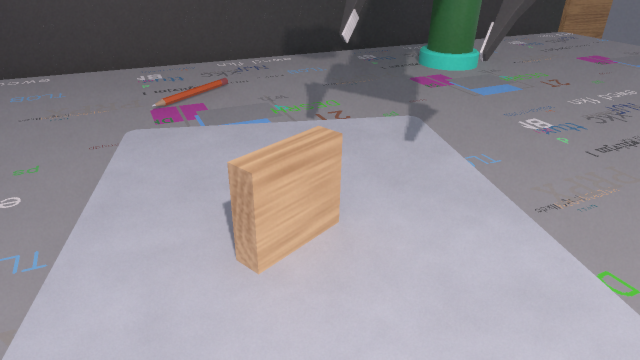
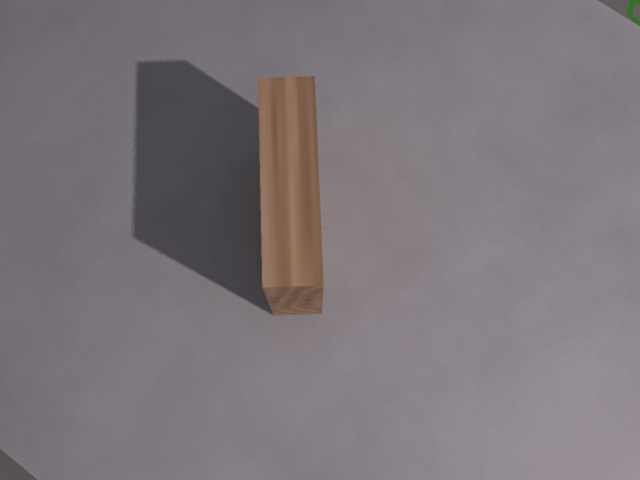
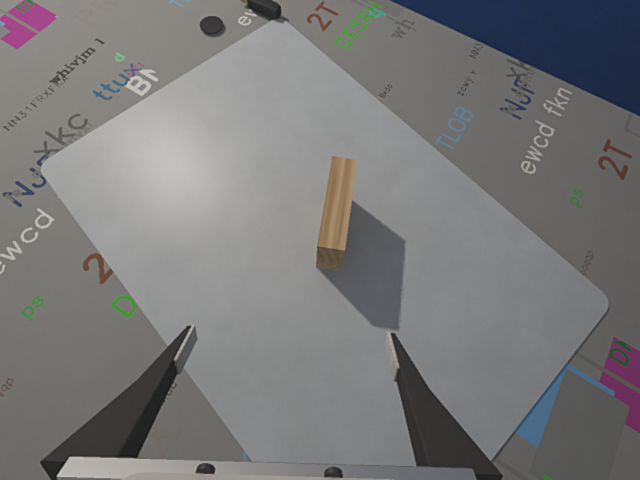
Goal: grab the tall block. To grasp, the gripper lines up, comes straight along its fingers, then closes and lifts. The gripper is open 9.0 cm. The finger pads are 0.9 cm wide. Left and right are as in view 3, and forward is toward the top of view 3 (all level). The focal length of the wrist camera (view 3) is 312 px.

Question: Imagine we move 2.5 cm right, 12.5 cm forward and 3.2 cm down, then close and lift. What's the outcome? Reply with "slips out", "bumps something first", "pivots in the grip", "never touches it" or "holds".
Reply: never touches it

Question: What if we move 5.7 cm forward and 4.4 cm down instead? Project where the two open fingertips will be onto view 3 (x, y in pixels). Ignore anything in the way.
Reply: (230, 244) and (365, 250)

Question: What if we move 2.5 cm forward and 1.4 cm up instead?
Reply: (192, 273) and (389, 280)

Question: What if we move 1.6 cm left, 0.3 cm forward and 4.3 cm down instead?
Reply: (195, 329) and (343, 334)

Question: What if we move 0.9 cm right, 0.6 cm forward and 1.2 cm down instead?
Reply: (224, 321) and (398, 327)
